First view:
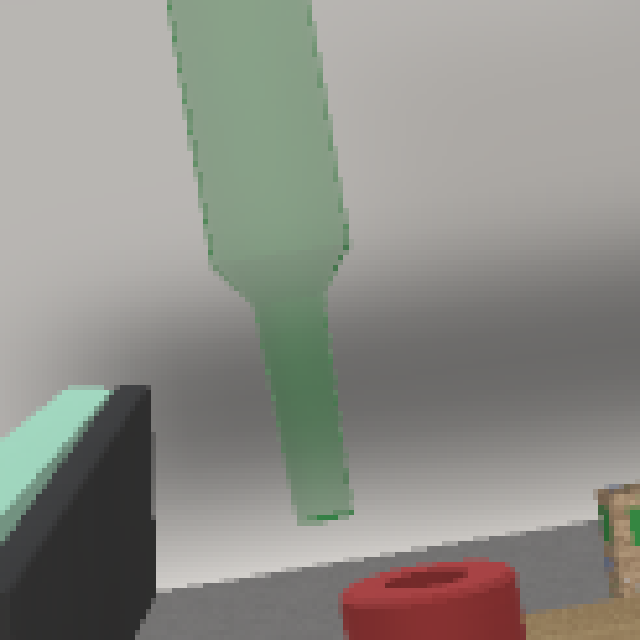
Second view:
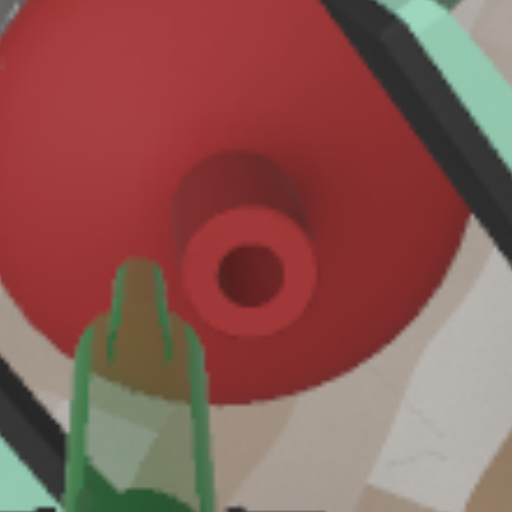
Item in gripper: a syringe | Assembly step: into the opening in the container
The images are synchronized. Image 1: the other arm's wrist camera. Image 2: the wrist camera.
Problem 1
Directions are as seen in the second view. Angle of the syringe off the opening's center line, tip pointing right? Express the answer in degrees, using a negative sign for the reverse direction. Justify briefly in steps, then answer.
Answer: Tip at [139, 280]
30 mm back along its center line: [139, 435]
If it were straight, that would be at [155, 441]
The difference has a component of 14.7 px left
At about 15.1 px/mm, that's 14.7 / 15.1 = 1.0 mm
Its tail end leans asin(1.0 / 30) = 2° that way, so its tip points right
Final answer: 2

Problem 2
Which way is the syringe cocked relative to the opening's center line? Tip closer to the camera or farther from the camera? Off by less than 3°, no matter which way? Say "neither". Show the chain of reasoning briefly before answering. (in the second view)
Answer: If it were straight, the syringe would be seen about 21° from end-on
It's seen about 20° from end-on
Its tail end leans 21 - 20 = 1° closer to the camera, so its tip points farther from the camera
Final answer: neither

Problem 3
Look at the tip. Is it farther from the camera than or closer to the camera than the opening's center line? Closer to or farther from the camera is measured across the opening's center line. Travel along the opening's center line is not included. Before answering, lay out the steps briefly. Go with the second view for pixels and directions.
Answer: The second view: tip at [139, 280], opening at [250, 275]
The first view: tip at [325, 518], opening at [426, 578]
Let g be the gap along the axis, d the offset away from the second view's camera, and s the offset to the right in the second view
s ≈ -8.9 mm
In the second view it looks -1.6 mm out along the axis: 0.36 g + 0.93 d + 0.06 s = -1.6
In the first view it looks 5.0 mm out along the axis: 0.98 g - 0.16 d - 0.1 s = 5.0
Solving: g = 3.8 mm, d = -2.6 mm
Final answer: closer
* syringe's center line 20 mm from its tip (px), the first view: [275, 223]
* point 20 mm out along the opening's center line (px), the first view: [381, 266]
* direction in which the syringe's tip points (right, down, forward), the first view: [0.16, 0.98, 0.06]
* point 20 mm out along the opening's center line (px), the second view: [274, 372]
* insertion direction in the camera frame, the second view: [-0.04, -0.17, 0.98]
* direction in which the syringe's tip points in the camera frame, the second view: [0.00, -0.16, 0.99]
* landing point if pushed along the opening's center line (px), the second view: [137, 263]
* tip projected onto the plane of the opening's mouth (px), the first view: [333, 573]

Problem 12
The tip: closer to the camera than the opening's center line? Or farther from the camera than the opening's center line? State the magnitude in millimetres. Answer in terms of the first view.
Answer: 7.1 mm farther

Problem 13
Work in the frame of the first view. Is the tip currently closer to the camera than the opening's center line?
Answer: no
